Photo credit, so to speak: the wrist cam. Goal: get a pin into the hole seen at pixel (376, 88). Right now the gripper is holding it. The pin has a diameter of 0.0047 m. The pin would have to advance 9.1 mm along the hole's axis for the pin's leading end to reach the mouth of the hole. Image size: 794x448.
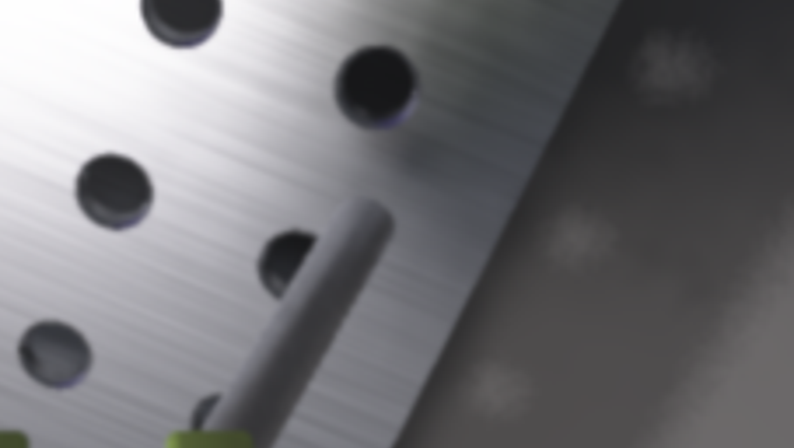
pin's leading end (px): (366, 221)
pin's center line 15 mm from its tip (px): (296, 338)
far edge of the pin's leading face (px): (360, 246)
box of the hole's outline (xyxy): [340, 51, 414, 123]
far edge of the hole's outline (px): (367, 122)
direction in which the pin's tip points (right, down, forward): [0.41, -0.68, 0.61]
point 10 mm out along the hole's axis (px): (362, 134)
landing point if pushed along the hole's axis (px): (378, 176)

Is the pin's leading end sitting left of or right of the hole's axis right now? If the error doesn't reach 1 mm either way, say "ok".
right

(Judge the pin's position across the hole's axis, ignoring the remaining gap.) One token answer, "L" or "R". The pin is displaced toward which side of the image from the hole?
R

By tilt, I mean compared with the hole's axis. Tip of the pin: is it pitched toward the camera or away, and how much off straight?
Toward, 14°

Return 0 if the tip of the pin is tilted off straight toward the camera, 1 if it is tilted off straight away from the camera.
0

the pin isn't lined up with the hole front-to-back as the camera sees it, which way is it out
back, away from the camera

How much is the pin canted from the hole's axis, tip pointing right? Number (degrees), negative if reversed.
9
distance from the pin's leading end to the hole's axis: 7.1 mm
